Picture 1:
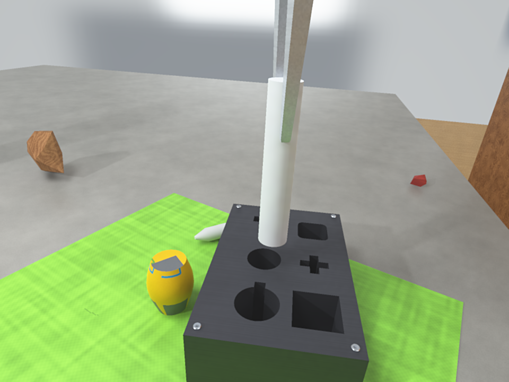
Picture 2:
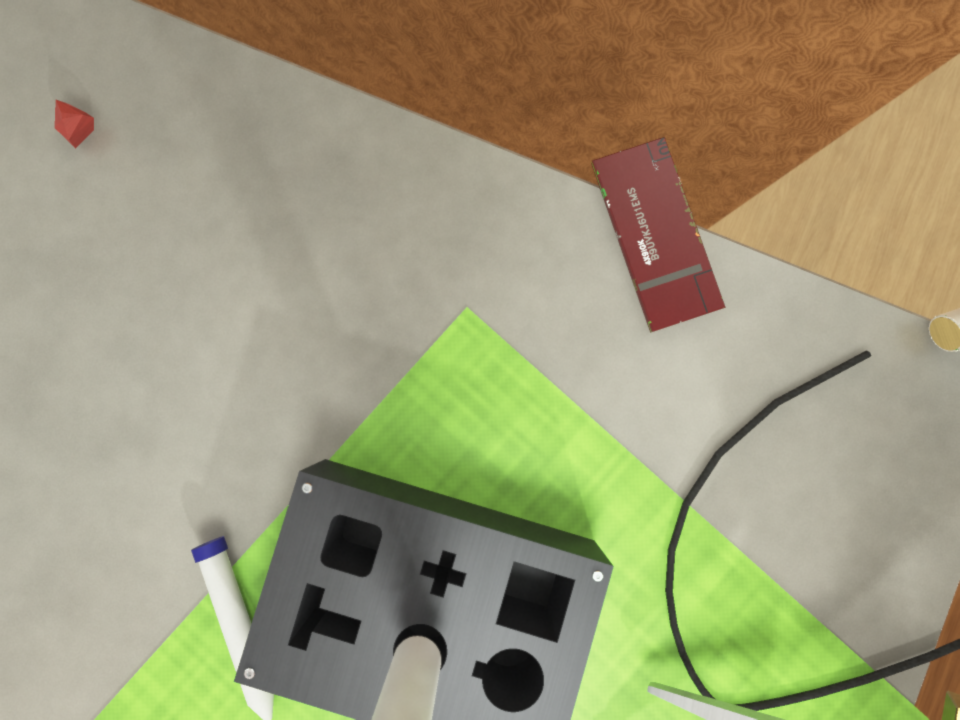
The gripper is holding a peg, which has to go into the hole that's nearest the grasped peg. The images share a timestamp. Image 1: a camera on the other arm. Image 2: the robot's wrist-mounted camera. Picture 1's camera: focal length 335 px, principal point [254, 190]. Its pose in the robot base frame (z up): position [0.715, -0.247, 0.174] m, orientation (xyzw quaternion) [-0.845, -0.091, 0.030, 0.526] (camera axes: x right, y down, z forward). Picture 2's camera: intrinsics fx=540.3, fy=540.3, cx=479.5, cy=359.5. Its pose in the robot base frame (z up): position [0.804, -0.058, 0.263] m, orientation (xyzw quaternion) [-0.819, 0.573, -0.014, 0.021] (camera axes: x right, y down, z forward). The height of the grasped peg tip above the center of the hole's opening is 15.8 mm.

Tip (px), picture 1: [272, 238]
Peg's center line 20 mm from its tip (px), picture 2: [409, 689]

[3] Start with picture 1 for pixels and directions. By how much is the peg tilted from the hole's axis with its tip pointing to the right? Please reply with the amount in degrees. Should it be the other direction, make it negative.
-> 0
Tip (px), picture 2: [417, 660]
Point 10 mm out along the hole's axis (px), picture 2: [417, 664]
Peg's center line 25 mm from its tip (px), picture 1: [275, 203]

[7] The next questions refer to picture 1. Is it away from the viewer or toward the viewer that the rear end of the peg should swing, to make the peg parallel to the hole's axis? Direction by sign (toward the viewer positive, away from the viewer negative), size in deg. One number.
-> 1
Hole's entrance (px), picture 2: [420, 651]
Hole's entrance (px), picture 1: [264, 258]
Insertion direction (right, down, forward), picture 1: [-0.04, 0.89, 0.45]
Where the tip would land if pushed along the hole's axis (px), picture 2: [421, 640]
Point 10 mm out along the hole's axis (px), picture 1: [265, 245]
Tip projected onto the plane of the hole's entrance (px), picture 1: [270, 258]
